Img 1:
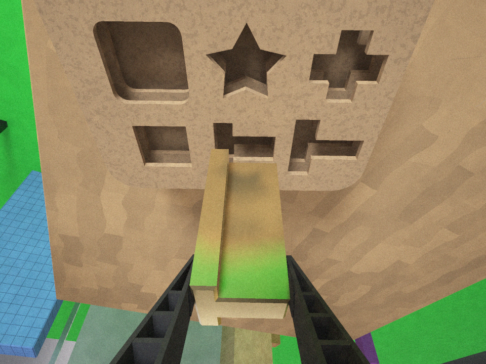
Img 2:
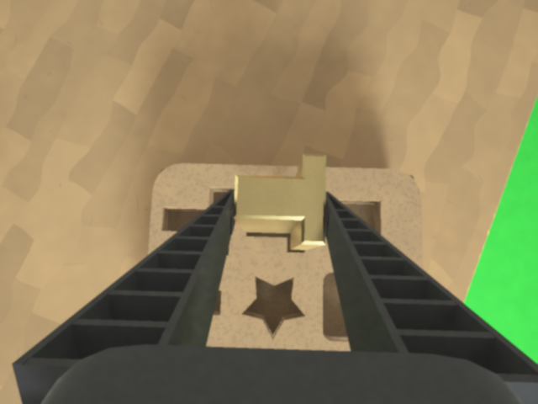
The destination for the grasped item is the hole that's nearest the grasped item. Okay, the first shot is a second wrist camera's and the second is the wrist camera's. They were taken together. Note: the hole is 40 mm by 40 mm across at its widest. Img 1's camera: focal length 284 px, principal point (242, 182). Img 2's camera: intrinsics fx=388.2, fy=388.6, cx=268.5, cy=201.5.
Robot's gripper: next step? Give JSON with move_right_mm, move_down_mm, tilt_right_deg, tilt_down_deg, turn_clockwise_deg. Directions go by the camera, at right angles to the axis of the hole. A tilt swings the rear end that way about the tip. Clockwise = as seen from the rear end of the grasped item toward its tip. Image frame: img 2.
{"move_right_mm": 0.0, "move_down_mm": 0.2, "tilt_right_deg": 0, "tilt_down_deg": 0, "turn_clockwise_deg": 0}

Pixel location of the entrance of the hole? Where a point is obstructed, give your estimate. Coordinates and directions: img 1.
(244, 148)

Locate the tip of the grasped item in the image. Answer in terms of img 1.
(244, 172)

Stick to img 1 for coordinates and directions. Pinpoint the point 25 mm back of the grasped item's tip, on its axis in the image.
(243, 203)

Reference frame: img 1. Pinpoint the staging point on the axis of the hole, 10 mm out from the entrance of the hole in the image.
(244, 158)

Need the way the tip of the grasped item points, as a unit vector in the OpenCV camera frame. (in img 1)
[0.02, -0.70, 0.71]

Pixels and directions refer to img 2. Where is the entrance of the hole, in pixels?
(275, 222)

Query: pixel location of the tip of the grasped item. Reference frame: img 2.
(276, 218)

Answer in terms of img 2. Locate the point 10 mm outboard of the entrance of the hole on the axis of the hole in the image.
(276, 220)

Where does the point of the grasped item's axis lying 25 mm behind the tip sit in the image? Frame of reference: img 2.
(277, 213)

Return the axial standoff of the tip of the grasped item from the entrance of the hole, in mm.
24

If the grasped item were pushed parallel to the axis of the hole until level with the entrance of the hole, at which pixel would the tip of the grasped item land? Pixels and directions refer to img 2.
(275, 222)

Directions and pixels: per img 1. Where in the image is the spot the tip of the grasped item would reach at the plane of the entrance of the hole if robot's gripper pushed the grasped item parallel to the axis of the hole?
(244, 149)
